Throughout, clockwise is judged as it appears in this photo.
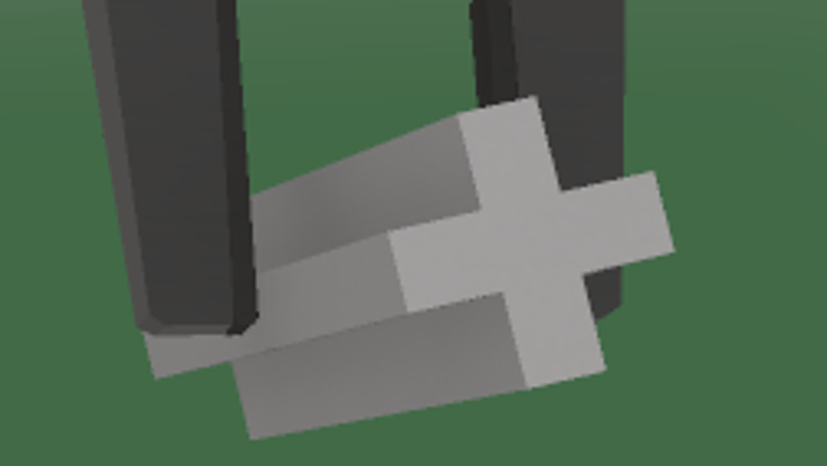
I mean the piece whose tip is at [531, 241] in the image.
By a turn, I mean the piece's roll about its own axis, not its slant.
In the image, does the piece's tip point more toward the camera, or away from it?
Toward
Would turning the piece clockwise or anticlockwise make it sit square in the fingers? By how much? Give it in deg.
Clockwise, 12°
